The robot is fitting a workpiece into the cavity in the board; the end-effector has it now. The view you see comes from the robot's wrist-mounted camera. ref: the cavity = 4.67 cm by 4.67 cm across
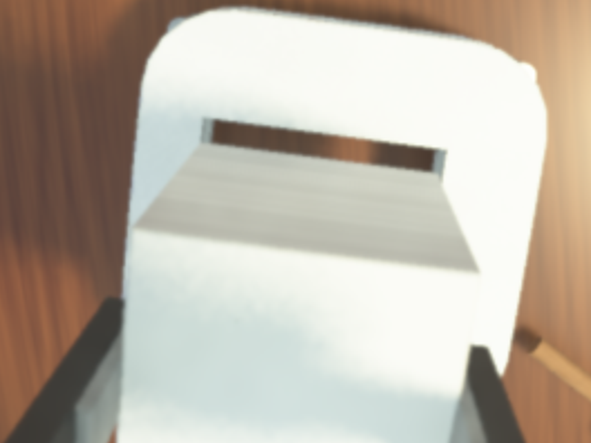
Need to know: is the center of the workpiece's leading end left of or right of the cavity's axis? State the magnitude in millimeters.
left, 0.6 mm
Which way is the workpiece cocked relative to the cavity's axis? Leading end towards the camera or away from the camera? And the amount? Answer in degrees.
towards, 0.4°
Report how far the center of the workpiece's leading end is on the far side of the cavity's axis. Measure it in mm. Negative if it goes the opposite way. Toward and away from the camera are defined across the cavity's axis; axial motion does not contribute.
0.5
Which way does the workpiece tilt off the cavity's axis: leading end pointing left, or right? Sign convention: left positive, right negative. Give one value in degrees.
-0.1
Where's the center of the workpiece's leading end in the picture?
(304, 271)
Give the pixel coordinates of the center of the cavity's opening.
(309, 251)
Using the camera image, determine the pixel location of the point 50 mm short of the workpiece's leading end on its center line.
(290, 380)
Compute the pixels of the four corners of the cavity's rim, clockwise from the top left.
(202, 116), (447, 149), (411, 376), (179, 347)
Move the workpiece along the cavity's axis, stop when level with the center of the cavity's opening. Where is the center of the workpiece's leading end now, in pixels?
(306, 253)
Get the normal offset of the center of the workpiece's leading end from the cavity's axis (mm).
0.8 mm
